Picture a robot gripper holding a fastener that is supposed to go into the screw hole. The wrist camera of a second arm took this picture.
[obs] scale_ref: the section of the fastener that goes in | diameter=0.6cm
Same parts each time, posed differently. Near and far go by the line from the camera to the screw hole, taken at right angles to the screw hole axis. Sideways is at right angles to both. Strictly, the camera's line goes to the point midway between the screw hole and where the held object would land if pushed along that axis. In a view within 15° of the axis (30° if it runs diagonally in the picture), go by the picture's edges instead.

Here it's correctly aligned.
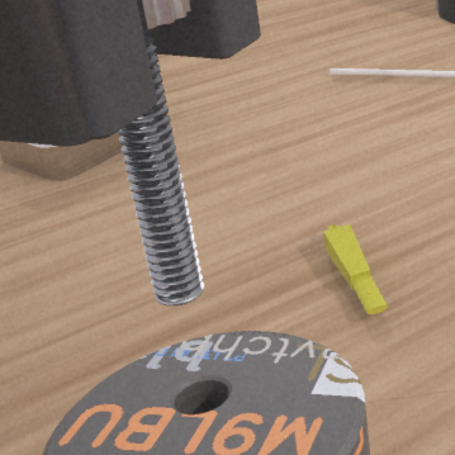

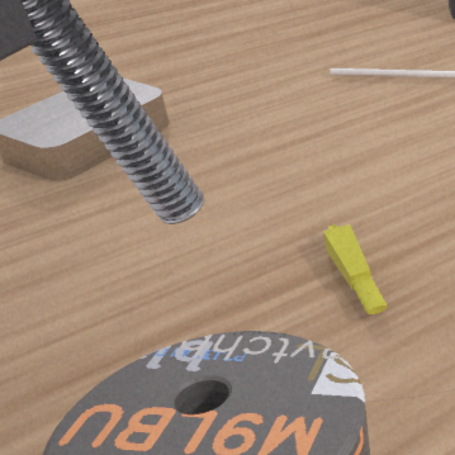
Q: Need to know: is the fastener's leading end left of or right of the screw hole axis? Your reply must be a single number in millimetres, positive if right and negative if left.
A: 2.4
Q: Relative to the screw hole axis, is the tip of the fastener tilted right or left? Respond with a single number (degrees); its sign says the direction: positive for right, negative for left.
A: 18.5
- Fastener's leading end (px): [183, 208]

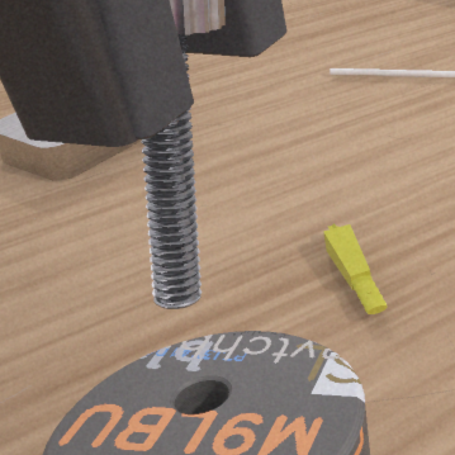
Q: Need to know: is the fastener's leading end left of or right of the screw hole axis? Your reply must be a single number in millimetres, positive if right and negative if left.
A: -0.4
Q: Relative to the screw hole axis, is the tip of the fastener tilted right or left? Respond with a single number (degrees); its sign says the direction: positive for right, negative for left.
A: -6.6
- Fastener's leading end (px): [177, 299]

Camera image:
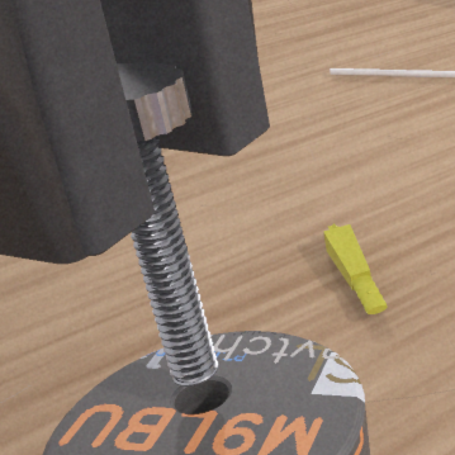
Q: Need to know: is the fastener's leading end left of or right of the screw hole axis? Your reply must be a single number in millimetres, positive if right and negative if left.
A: -0.1
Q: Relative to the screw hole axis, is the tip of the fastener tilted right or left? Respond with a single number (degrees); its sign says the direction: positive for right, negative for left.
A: 2.4
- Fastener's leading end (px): [195, 373]

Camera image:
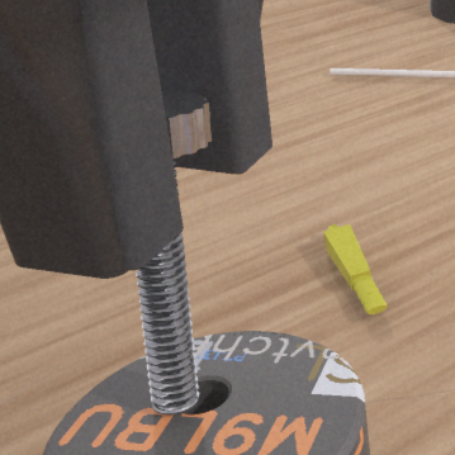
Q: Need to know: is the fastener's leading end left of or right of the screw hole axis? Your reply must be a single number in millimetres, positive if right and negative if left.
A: -3.3
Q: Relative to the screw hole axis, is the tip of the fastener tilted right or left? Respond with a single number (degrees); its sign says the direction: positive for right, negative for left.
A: -5.0
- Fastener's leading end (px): [175, 402]

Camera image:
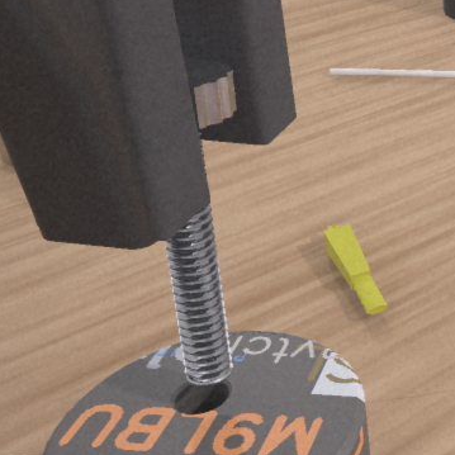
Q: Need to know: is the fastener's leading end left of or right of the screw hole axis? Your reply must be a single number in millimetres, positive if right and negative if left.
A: 1.5
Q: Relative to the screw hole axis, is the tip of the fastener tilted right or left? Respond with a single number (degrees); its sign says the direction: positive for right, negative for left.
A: -2.5
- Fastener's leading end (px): [209, 374]

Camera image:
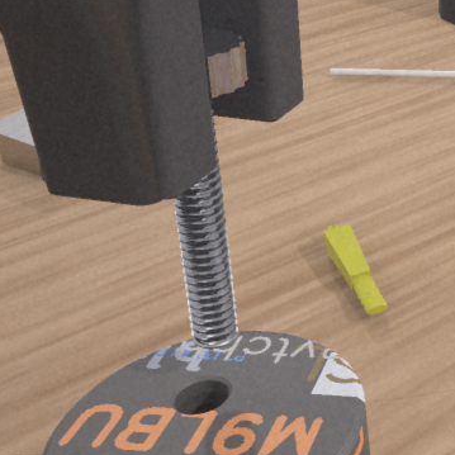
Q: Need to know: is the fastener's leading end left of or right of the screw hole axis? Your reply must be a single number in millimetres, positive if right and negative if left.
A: 3.2
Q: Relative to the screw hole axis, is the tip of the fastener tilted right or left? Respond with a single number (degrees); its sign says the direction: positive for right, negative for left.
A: -3.0
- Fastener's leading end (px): [215, 337]

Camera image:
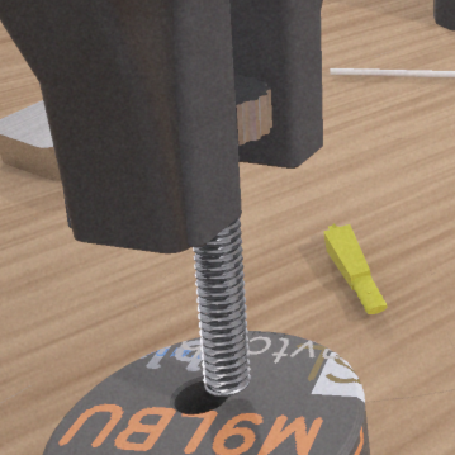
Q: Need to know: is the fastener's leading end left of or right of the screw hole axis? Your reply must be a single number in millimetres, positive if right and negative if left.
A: 3.5
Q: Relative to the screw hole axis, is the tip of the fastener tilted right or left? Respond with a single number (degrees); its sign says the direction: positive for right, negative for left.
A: -5.3
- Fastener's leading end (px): [227, 384]
